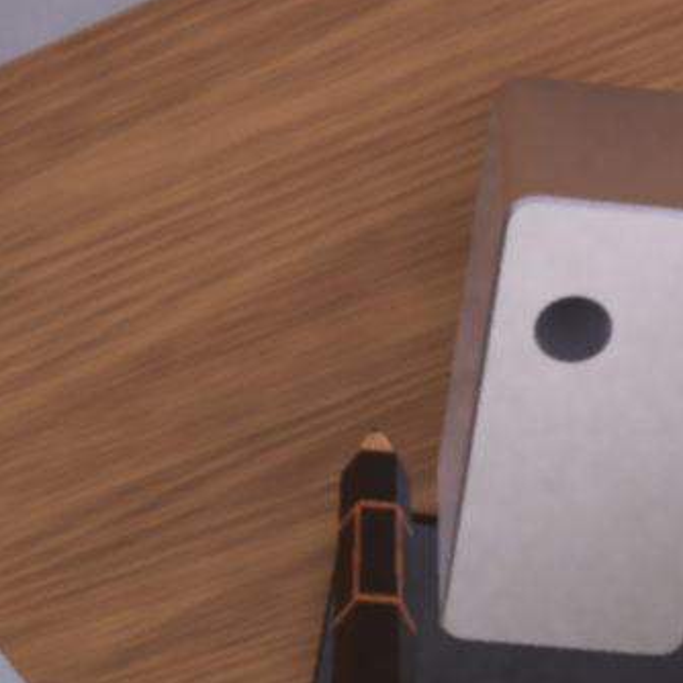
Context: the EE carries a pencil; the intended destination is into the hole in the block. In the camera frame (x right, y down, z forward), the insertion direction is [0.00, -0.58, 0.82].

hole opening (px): (573, 329)
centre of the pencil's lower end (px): (375, 430)
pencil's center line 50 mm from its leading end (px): (374, 670)
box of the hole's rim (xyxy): [533, 295, 612, 363]
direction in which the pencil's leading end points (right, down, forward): [-0.02, -0.48, 0.88]
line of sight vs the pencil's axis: 29 degrees
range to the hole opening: 21.3 cm
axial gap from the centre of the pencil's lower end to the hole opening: 7.3 mm
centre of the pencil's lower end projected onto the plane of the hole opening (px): (377, 397)

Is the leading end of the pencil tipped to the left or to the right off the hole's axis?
left

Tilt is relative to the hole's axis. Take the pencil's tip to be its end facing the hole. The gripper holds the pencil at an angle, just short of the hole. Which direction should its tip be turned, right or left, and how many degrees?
Right, 2 degrees

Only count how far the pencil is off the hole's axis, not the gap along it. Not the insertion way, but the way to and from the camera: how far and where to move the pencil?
8.8 mm closer to the camera

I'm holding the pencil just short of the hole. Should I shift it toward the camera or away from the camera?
I should shift it toward the camera.

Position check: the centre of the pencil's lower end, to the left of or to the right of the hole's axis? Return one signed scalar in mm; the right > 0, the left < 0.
-25.3

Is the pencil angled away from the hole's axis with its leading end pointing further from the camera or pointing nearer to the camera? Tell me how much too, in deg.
further, 7 degrees

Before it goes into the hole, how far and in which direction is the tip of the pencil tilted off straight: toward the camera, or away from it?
7° away from the camera
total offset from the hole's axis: 26.8 mm
